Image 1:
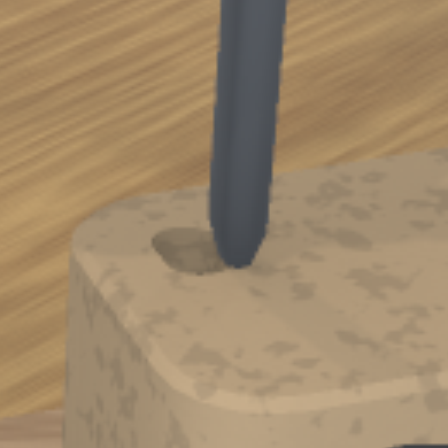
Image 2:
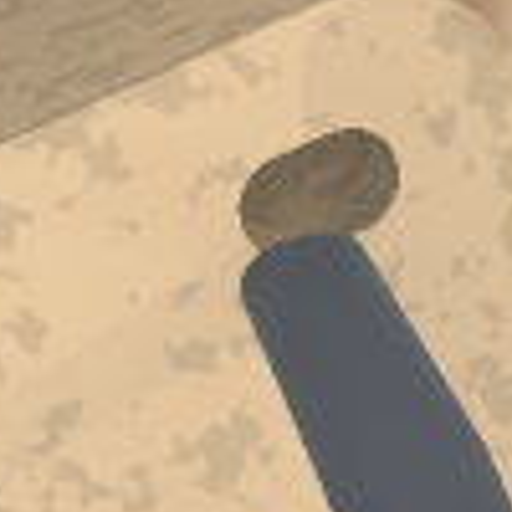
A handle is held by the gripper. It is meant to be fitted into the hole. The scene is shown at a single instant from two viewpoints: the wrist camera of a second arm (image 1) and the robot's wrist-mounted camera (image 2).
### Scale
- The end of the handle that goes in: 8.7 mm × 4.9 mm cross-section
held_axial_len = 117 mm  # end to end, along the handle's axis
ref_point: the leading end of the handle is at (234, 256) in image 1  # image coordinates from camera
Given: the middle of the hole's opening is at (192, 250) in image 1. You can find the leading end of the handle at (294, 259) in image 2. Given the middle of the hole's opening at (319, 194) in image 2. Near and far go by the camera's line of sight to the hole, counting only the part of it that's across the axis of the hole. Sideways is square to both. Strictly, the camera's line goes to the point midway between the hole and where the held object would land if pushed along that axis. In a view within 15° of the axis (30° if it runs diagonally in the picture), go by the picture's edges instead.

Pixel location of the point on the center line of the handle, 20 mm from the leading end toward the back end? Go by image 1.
(248, 75)
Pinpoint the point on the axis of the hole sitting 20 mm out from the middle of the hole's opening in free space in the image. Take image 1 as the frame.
(208, 69)
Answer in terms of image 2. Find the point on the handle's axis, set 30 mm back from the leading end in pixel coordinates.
(377, 420)
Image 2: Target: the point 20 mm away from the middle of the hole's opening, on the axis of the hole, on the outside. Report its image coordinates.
(381, 295)
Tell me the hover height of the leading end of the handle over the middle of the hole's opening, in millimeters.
0.2 mm
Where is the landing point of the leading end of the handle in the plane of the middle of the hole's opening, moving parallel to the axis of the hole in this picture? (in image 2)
(294, 258)
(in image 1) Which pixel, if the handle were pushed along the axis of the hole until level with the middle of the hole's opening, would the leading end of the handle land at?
(234, 258)
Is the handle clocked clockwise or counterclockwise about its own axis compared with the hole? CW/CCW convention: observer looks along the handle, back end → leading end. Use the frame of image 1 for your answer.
Clockwise
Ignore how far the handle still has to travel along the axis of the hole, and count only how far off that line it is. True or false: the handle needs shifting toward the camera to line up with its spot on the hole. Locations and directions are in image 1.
False
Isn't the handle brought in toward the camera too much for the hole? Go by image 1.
Yes
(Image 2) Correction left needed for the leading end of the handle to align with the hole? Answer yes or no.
No
